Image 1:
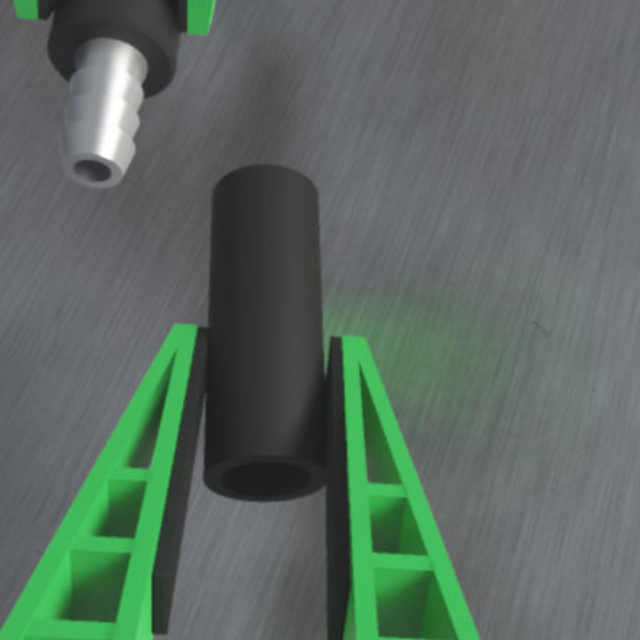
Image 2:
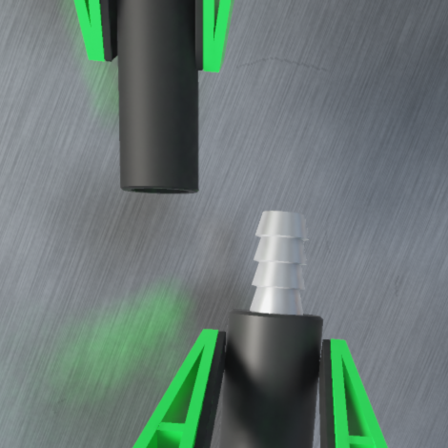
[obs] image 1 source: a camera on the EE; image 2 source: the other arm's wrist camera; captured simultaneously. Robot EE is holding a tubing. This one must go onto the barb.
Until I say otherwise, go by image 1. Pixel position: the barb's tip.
x=92, y=171

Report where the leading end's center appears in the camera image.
x=265, y=196

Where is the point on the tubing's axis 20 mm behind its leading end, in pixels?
x=265, y=332

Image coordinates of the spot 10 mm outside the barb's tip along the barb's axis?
x=80, y=237

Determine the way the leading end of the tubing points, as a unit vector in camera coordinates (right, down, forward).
[-0.04, -0.86, 0.50]

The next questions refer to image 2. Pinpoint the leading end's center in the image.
x=160, y=191

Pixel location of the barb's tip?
x=284, y=213

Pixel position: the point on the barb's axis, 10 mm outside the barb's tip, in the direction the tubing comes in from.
x=288, y=157

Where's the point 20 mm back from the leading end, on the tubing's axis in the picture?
x=158, y=73

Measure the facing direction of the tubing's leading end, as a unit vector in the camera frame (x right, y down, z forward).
[-0.02, 0.99, 0.13]

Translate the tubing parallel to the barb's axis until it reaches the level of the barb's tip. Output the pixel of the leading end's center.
x=159, y=202

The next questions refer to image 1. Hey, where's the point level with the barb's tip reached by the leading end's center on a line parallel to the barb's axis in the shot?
x=266, y=183

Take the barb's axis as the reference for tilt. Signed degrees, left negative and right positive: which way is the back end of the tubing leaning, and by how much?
+3°

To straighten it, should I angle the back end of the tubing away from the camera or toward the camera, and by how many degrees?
Away from the camera, 4 degrees

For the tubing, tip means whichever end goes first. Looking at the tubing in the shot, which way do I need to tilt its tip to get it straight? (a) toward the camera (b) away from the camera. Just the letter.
a

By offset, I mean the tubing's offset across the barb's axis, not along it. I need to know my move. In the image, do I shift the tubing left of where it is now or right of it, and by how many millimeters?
Left of it, 22.0 mm

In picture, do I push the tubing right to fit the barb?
No
